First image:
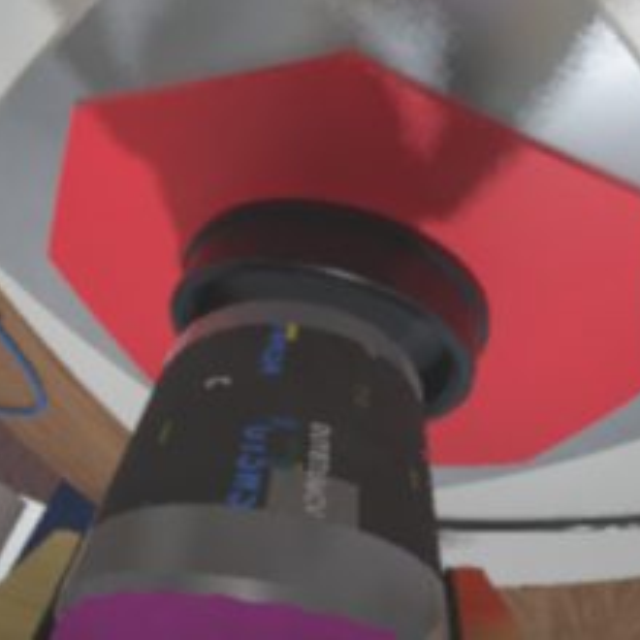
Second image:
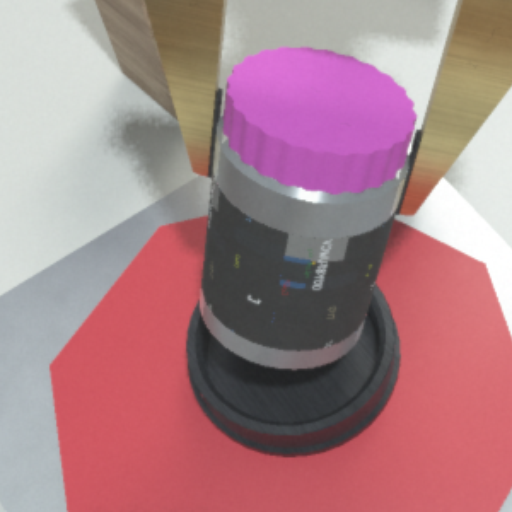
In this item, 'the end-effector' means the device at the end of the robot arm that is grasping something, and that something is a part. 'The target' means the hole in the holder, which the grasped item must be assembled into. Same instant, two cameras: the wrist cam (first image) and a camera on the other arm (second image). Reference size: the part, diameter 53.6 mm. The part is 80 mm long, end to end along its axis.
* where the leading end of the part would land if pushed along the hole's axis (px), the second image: (285, 327)
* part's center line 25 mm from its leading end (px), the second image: (293, 254)
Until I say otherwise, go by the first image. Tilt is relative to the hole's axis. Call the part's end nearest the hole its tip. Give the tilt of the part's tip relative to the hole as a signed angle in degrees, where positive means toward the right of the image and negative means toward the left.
-6.6°
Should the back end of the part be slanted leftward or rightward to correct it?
It should be slanted leftward.
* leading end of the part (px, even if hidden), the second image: (282, 312)
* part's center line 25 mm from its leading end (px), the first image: (278, 478)
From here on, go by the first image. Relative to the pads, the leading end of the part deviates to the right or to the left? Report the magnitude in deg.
0.0°
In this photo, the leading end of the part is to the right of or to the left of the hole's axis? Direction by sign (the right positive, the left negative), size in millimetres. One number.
-3
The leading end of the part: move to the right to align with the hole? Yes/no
yes
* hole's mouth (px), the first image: (315, 362)
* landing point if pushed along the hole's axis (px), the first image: (306, 353)
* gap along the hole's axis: 11 mm
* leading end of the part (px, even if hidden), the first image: (291, 395)
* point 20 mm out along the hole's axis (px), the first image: (290, 436)
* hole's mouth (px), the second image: (290, 336)
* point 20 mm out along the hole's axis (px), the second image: (284, 308)
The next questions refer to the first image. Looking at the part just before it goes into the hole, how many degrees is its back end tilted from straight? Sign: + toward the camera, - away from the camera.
+22.1°
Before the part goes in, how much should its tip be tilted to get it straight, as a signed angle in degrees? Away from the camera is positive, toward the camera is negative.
-22.1°
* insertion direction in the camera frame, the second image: [0.03, 0.40, 0.92]
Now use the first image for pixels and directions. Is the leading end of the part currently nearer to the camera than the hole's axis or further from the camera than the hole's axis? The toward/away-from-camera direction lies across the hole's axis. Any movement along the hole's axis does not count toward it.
nearer
